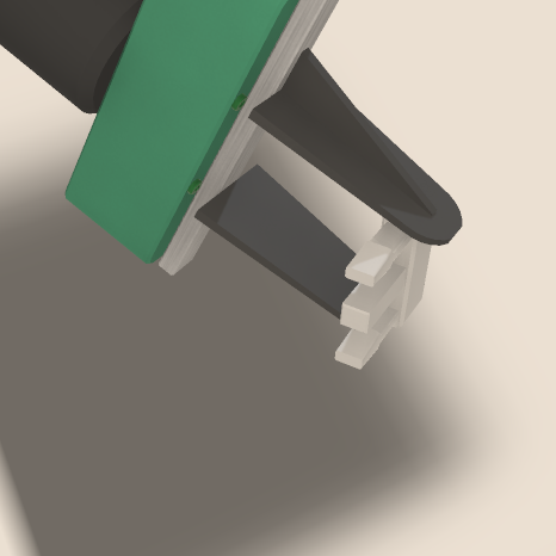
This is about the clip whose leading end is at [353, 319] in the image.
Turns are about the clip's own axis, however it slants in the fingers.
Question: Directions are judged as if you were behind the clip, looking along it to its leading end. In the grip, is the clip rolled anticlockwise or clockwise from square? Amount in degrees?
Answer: Clockwise, 23°
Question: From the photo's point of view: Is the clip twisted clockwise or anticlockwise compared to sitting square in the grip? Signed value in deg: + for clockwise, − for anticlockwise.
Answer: -23
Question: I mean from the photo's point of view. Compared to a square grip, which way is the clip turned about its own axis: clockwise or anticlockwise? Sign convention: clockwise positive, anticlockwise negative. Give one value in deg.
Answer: -23
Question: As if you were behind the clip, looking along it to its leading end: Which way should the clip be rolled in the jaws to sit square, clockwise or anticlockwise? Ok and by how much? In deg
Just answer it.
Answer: Anticlockwise, 23°
